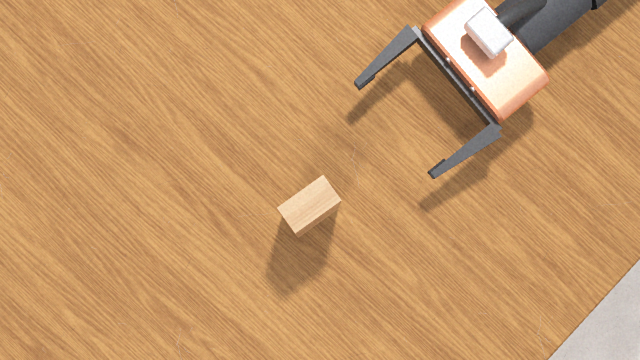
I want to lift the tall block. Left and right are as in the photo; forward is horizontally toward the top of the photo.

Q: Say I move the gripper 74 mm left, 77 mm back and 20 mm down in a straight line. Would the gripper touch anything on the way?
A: No.
